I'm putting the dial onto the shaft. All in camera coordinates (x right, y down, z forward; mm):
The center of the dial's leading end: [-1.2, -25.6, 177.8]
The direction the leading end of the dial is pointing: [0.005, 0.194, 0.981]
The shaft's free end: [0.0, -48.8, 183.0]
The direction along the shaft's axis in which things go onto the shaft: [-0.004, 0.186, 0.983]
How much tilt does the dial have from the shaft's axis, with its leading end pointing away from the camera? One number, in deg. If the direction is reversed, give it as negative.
-1

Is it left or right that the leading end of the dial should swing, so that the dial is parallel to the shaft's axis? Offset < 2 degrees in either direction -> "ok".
ok

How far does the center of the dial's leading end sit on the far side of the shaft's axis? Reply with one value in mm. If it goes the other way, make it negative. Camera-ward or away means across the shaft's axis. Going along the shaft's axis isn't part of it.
-24

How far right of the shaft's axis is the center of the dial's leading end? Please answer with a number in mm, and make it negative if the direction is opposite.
-1
